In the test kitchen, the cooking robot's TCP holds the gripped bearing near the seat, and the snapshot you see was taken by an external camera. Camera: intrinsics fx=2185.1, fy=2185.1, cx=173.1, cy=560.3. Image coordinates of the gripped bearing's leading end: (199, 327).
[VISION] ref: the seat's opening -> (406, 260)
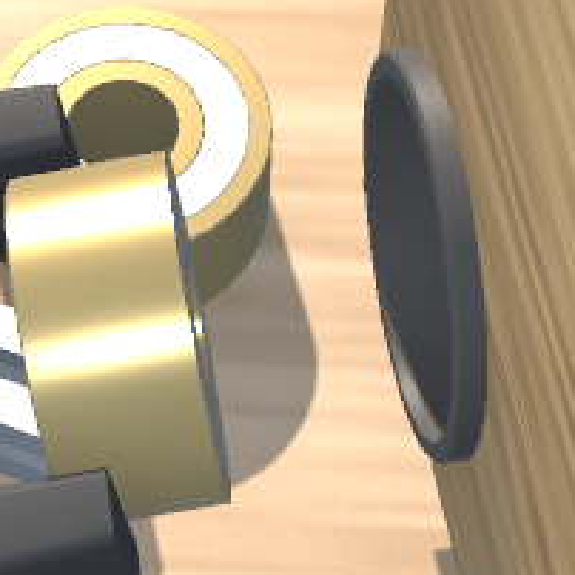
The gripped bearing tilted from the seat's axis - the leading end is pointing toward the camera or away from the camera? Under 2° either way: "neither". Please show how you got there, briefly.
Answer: If it were straight, the gripped bearing would be seen about 85° from end-on
It's seen about 92° from end-on
Its rear end leans 92 - 85 = 7° away from the camera, so its leading end points toward the camera
Answer: Toward

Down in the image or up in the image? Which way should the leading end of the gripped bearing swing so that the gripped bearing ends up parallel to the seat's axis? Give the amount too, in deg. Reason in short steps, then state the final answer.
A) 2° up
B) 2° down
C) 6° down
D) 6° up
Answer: Leading end at (199, 327)
10 mm back along its center line: (107, 344)
If it were straight, that would be at (106, 342)
The difference has a component of 2.9 px down in the image
At about 9.39 px/mm, that's 2.9 / 9.39 = 0.3 mm
Its rear end leans asin(0.3 / 10) = 2° that way, so its leading end points up in the image
Answer: B

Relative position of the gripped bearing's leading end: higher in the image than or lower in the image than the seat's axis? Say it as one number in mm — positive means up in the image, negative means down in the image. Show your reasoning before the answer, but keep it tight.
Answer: Leading end at (199, 327), seat at (406, 260)
Gap along the axis ≈ 22.2 mm
Pushed straight in, it lands at (401, 296)
Its miss has a component of 35.0 px down in the image
Scale that way ≈ 9.47 px/mm
Offset = 35.0 / 9.47 = 3.7 mm
Answer: -3.7

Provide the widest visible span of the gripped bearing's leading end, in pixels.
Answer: 358 px

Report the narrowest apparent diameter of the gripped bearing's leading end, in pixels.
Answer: 16 px

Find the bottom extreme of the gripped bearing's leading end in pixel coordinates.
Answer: (230, 502)

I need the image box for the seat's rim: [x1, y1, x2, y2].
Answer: [367, 74, 451, 441]

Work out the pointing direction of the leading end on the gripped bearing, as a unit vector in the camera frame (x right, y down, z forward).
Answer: [0.98, -0.17, -0.07]

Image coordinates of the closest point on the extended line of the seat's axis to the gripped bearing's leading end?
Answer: (198, 292)

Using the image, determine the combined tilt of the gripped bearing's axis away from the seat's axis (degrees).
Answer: 8°
